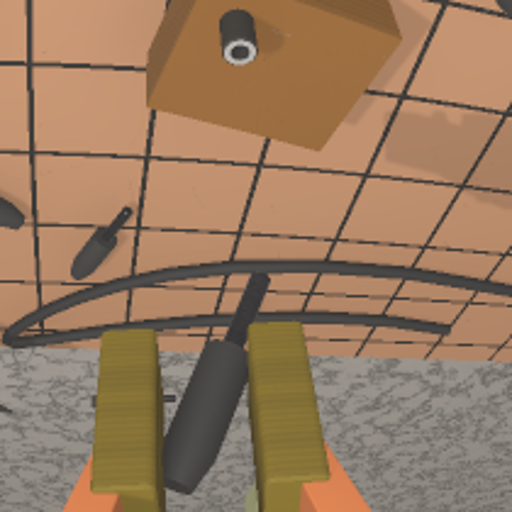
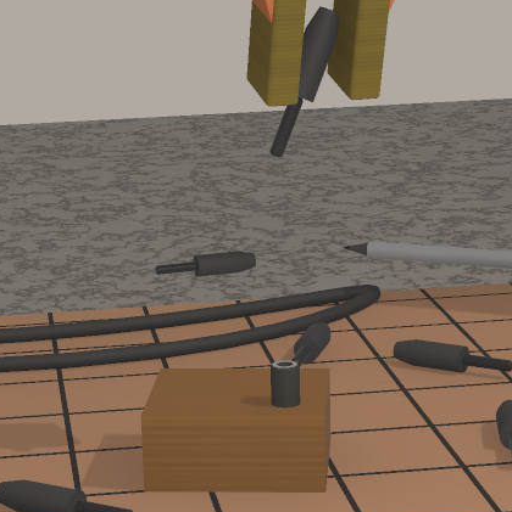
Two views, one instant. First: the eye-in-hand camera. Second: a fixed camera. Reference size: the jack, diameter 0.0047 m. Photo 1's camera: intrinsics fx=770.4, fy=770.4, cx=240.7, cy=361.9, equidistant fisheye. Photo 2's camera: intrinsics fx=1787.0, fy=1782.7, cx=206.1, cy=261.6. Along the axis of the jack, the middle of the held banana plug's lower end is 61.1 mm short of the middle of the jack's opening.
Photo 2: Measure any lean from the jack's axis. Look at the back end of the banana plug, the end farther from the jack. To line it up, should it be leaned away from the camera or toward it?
Toward it

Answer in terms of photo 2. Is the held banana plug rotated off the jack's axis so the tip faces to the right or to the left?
left

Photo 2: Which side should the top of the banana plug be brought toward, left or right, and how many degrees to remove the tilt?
Left, 22.0°

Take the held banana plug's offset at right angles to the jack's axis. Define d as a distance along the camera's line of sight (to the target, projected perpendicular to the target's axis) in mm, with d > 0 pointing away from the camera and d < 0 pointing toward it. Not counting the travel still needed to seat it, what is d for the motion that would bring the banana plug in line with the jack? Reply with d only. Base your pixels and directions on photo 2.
-3.9

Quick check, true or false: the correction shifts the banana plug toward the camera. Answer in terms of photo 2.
True
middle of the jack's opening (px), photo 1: (240, 52)
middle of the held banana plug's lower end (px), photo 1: (261, 275)
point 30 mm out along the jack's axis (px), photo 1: (249, 142)
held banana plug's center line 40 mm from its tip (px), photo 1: (184, 464)
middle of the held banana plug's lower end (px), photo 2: (275, 156)
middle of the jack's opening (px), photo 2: (284, 364)
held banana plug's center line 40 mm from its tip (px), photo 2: (325, 23)
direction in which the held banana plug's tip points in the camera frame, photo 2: [-0.35, 0.93, 0.10]
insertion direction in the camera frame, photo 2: [0.03, 0.97, 0.24]
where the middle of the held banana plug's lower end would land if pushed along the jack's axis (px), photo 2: (280, 360)
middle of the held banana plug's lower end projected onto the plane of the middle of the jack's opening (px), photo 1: (239, 65)
